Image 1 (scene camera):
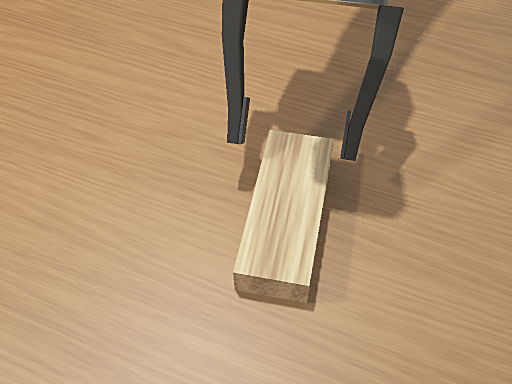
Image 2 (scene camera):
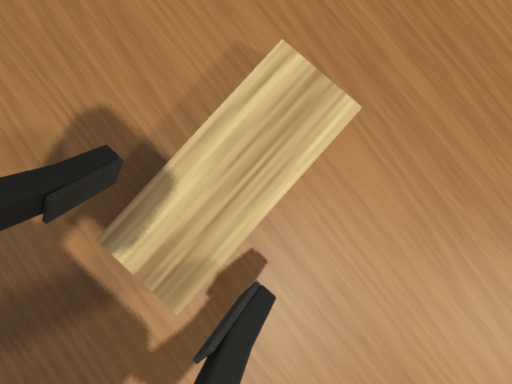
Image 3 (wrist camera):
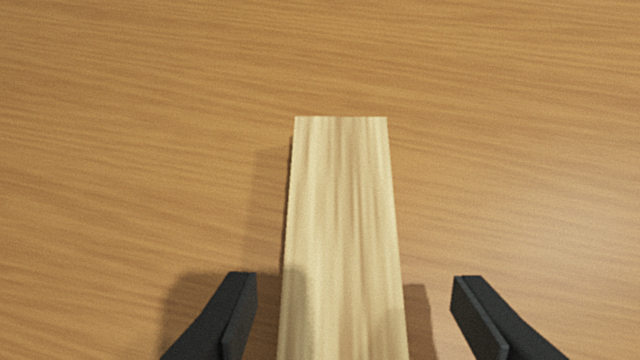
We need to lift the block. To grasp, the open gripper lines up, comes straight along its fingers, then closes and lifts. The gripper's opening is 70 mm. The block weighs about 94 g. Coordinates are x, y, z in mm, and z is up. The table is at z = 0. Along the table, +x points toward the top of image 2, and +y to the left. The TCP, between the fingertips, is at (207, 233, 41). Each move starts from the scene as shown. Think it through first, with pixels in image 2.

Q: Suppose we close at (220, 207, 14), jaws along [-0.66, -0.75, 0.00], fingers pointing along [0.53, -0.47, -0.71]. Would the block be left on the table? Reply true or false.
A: Open fingertips: (194, 153) and (303, 249)
Their height above the table: 14 mm
Way in: a finger hits the block at (153, 177).
Answer: true

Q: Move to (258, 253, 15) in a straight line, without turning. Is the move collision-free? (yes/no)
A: Path of the gripper's tip: (183, 229) to (153, 124)
Height above the table: 41 mm to 15 mm
After 27 mm, a finger hits the block at (234, 251).
Answer: no

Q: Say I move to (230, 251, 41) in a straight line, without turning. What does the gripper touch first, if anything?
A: Path of the gripper's tip: (183, 229) to (139, 173)
Height above the table: 41 mm to 41 mm
Nothing is in the way.
Answer: Nothing

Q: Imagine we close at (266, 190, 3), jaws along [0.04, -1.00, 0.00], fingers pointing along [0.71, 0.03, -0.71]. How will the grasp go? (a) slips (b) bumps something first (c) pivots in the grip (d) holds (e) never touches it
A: Open fingertips: (214, 118) and (347, 112)
Their height above the table: 3 mm
Way in: a finger hits the block at (203, 174).
Answer: b

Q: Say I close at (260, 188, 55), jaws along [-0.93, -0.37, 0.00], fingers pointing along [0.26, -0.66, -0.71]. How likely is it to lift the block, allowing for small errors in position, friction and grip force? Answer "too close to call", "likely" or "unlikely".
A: Open fingertips: (262, 8) and (331, 174)
Their height above the table: 55 mm
Way in: clear.
Between the pads: nothing. They close 36 mm to the side of it.
Answer: unlikely

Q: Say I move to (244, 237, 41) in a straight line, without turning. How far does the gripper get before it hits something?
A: Path of the gripper's tip: (183, 229) to (174, 138)
Height above the table: 41 mm to 41 mm
Nothing is in the way.
Answer: All the way
